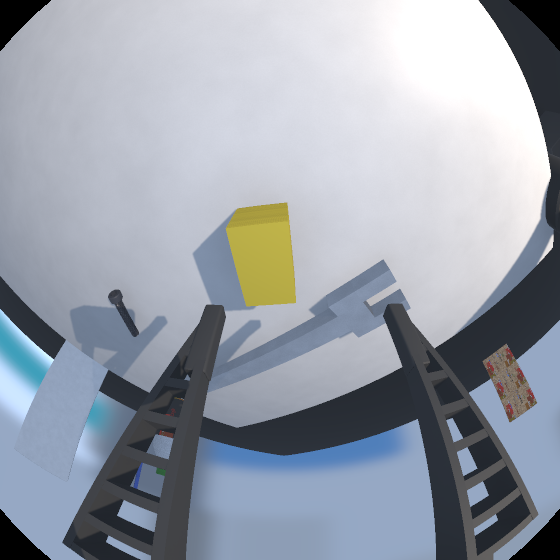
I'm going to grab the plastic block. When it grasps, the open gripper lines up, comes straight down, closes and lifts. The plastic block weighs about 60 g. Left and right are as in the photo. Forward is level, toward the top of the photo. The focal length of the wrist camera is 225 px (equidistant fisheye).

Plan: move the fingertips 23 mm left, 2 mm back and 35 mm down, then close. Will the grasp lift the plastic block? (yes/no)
no

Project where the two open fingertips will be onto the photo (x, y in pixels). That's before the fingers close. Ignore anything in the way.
[200, 271] and [326, 270]

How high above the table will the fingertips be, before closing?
38 mm

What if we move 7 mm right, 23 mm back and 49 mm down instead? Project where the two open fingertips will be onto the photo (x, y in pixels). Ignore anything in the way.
[254, 284] and [361, 283]

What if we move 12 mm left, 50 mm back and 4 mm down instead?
[222, 362] and [340, 363]

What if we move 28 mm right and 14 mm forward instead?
[288, 288] and [440, 287]

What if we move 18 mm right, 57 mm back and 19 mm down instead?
[270, 350] and [374, 347]

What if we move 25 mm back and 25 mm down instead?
[240, 311] and [360, 310]

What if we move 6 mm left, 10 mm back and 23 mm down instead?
[226, 294] and [357, 294]

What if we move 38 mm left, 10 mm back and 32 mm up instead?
[136, 372] and [307, 388]

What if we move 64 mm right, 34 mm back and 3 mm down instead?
[347, 350] and [446, 339]
